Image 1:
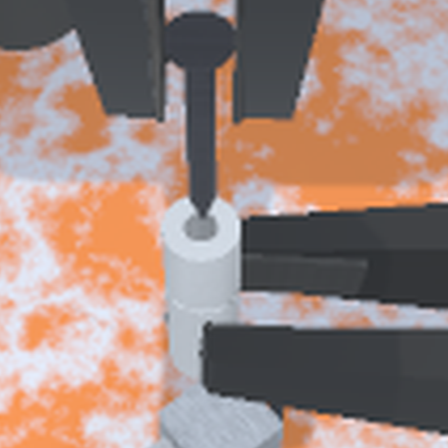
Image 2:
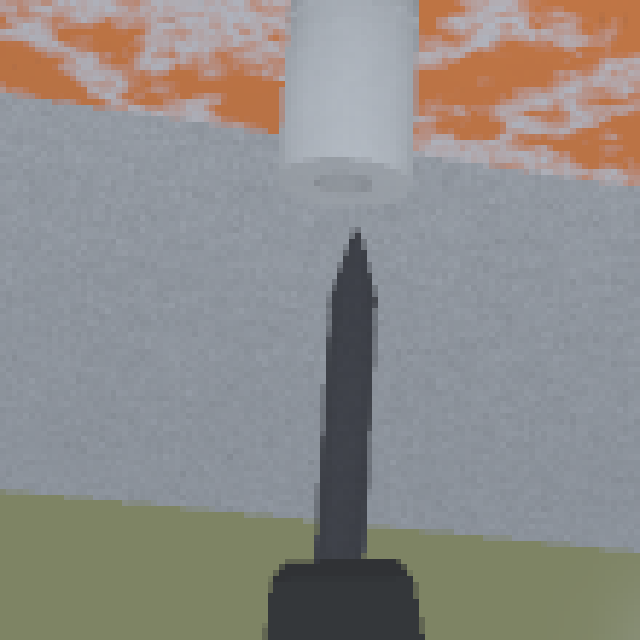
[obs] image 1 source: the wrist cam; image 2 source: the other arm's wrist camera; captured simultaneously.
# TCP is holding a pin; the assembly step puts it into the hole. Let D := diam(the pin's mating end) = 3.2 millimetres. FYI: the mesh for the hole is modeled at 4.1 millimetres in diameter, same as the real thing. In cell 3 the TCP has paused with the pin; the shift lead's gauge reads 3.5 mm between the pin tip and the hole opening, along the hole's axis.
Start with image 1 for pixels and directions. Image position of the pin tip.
(202, 218)
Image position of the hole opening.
(201, 227)
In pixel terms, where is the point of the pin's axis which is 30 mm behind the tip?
(199, 48)
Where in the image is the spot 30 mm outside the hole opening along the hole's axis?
(197, 63)
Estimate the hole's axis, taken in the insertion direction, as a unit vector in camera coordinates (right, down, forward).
[0.06, 0.58, 0.81]
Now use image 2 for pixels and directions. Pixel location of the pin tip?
(356, 230)
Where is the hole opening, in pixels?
(344, 183)
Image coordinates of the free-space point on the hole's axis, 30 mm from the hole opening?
(318, 629)
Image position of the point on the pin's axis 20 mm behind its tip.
(341, 525)
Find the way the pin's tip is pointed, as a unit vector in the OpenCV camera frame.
[0.06, -0.90, 0.42]
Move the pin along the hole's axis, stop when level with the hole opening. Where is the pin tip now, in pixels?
(359, 182)
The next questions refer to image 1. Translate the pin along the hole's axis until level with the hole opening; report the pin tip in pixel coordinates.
(203, 234)
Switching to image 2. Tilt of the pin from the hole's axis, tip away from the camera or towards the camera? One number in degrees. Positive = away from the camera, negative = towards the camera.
0
